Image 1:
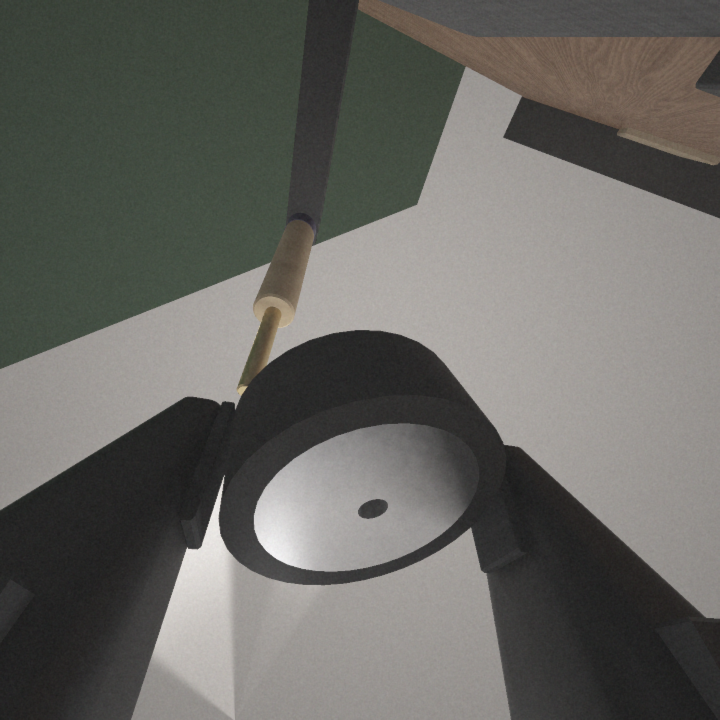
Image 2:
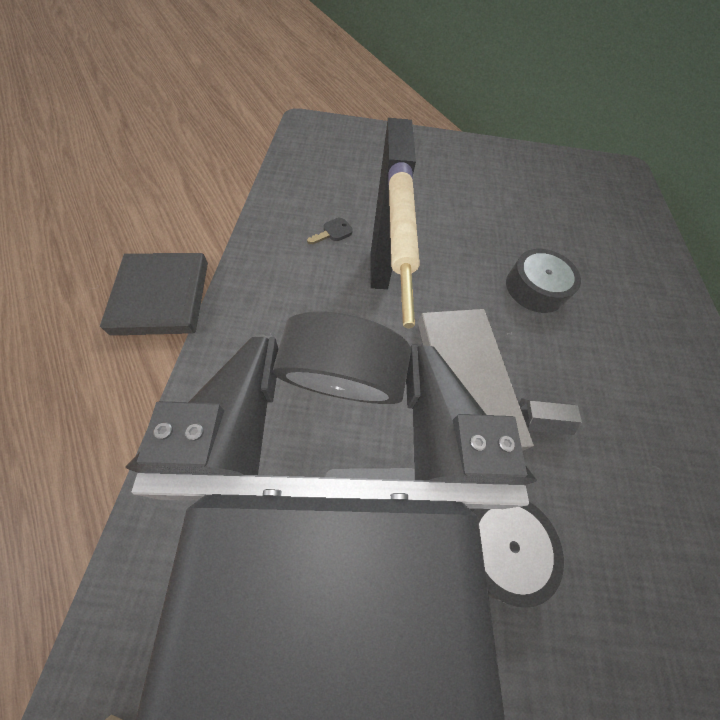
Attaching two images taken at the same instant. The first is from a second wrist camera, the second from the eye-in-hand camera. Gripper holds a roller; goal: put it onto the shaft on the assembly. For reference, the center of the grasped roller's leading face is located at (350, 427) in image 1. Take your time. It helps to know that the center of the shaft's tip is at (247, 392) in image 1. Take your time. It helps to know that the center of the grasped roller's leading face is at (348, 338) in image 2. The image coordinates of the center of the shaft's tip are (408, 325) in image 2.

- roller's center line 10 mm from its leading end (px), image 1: (360, 464)
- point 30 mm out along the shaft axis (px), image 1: (198, 538)
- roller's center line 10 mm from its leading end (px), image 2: (343, 363)
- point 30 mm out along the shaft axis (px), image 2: (413, 398)
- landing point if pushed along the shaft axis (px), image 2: (349, 324)
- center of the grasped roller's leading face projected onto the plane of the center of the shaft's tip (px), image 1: (351, 404)
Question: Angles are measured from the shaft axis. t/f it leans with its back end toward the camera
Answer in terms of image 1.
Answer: true
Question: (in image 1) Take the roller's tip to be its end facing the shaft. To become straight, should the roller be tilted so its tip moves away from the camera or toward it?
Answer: It should be tilted so its tip moves toward the camera.
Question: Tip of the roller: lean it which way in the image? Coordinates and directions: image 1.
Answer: Right
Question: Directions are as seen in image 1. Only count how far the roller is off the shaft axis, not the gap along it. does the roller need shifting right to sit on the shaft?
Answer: no
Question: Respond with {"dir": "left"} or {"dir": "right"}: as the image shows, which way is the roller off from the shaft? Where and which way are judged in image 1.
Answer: {"dir": "right"}
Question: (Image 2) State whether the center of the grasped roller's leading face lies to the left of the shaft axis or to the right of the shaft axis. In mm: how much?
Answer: left, 23.2 mm
